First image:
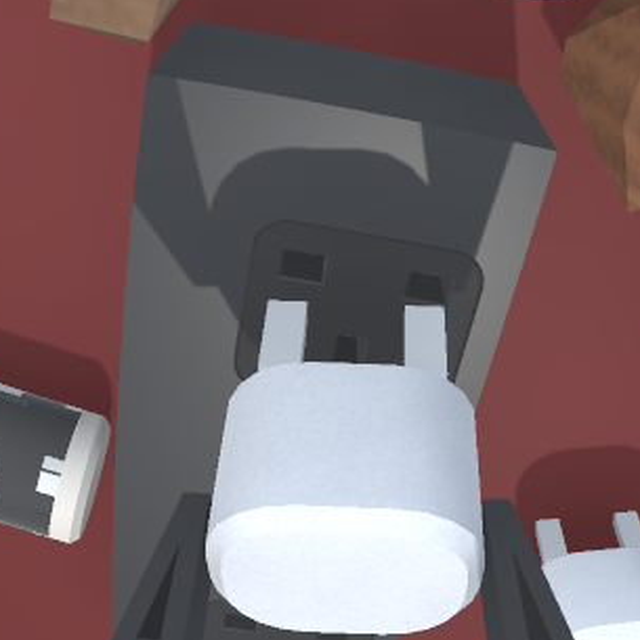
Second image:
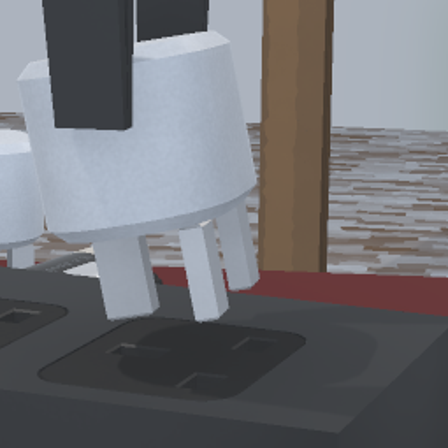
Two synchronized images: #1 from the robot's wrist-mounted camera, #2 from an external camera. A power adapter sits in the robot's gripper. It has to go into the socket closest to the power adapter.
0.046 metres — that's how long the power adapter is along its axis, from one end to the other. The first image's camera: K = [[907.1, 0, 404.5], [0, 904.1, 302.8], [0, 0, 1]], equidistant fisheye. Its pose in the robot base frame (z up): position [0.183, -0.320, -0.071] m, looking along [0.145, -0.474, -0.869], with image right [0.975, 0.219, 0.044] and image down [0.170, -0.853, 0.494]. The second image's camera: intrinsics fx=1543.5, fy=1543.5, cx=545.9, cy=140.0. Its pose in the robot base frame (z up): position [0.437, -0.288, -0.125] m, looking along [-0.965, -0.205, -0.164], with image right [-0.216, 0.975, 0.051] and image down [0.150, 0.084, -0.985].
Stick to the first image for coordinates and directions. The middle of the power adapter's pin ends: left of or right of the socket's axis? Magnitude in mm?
Left, 0.1 mm
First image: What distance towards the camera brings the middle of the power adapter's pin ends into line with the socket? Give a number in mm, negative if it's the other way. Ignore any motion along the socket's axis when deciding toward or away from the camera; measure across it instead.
+0.5
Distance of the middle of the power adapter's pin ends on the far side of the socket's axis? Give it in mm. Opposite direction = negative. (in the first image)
+0.5
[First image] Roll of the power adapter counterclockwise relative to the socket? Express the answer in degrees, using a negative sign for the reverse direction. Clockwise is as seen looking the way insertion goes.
+10
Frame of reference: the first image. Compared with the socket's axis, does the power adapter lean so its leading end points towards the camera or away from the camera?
Towards
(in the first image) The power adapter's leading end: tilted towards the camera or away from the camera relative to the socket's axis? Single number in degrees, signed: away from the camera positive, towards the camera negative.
-12
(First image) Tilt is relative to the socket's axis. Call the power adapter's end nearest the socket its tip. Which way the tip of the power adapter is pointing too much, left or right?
It points too much to the right.
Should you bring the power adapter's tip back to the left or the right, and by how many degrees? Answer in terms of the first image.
The left, 2°
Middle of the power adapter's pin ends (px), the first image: (354, 352)
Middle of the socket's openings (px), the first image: (355, 324)
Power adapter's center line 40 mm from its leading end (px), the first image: (345, 551)
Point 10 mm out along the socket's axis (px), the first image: (355, 355)
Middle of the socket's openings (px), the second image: (178, 355)
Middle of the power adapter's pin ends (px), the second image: (176, 309)
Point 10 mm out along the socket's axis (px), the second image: (178, 299)
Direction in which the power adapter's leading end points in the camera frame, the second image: [0.16, 0.98, 0.12]
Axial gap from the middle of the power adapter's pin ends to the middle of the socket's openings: 8.3 mm
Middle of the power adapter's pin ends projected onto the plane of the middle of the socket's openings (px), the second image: (175, 355)
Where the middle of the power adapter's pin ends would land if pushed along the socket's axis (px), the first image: (355, 326)
